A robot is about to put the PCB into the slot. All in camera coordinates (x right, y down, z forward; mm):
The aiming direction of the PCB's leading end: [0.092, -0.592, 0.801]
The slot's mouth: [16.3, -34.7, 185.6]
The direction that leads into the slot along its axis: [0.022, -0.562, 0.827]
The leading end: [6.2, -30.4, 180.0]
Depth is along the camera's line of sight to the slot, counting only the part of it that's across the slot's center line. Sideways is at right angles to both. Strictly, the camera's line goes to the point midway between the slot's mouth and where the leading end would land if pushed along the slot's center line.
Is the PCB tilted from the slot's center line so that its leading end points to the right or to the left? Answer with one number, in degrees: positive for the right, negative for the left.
4
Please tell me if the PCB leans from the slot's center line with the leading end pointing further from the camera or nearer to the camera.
nearer
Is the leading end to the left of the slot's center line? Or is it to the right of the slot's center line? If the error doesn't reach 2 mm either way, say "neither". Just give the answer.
left
